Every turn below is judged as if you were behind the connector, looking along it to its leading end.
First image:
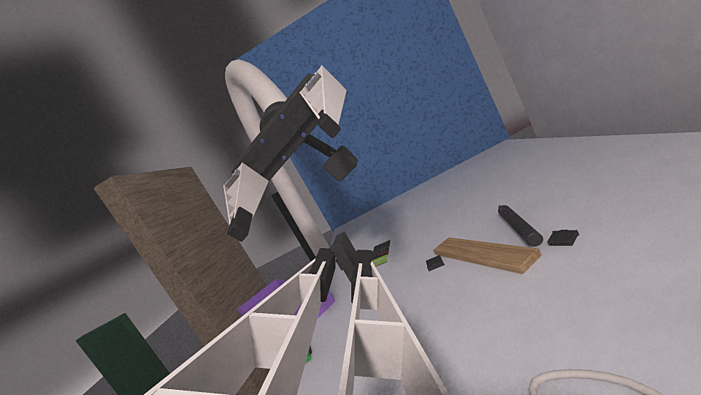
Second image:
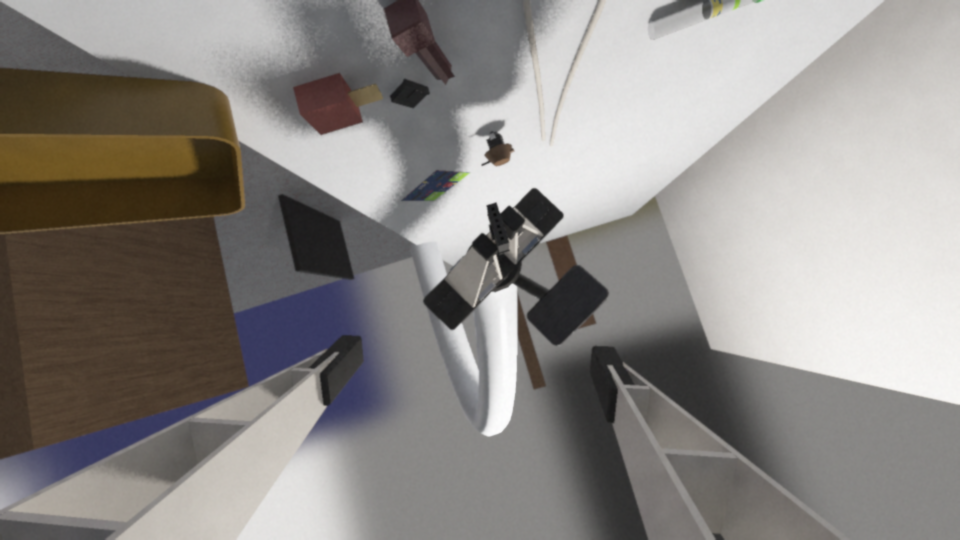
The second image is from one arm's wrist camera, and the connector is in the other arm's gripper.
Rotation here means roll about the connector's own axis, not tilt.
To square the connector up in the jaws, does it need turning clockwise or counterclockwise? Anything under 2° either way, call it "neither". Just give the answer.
Clockwise

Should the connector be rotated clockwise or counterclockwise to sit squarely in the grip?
Clockwise
